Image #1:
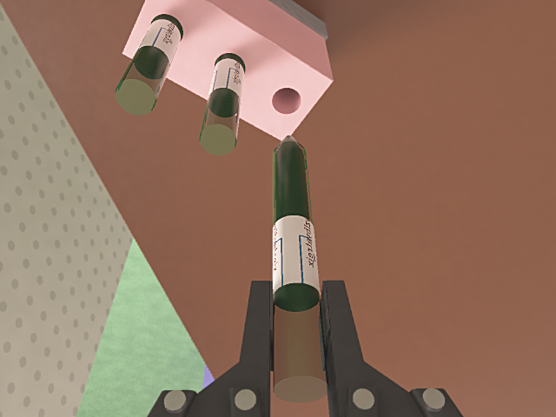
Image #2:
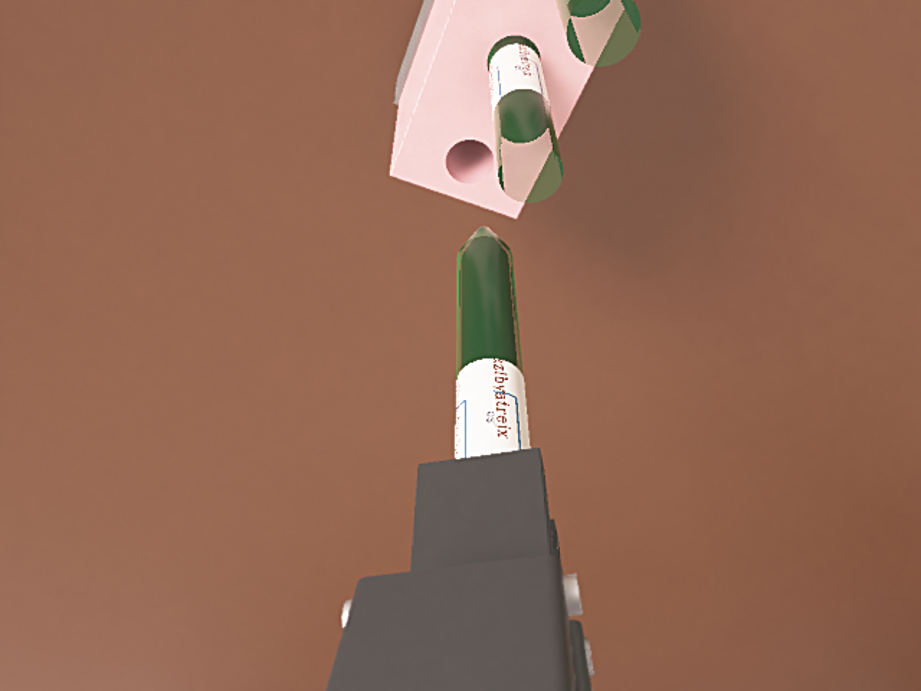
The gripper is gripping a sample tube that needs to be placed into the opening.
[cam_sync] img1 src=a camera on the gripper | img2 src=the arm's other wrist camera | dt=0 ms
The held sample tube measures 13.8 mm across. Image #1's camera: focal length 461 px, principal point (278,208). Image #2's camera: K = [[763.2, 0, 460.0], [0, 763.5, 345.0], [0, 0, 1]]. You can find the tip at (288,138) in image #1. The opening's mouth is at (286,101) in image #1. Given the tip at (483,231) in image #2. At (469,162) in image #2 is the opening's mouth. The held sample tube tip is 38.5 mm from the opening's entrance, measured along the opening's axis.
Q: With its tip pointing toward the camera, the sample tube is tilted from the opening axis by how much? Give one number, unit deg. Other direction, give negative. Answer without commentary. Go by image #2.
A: 0

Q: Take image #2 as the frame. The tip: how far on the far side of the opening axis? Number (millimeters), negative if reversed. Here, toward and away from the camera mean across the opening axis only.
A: -0.4

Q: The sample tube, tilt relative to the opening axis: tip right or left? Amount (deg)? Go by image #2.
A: 0°
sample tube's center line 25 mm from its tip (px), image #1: (290,174)
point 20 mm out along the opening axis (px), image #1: (287,122)
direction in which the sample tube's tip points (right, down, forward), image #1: [-0.01, -0.67, 0.75]
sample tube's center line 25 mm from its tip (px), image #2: (486,291)
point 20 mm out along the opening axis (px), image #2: (470,196)
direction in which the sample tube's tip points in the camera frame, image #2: [0.00, -0.66, 0.75]
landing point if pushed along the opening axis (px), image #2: (480,160)
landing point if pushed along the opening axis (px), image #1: (286,95)
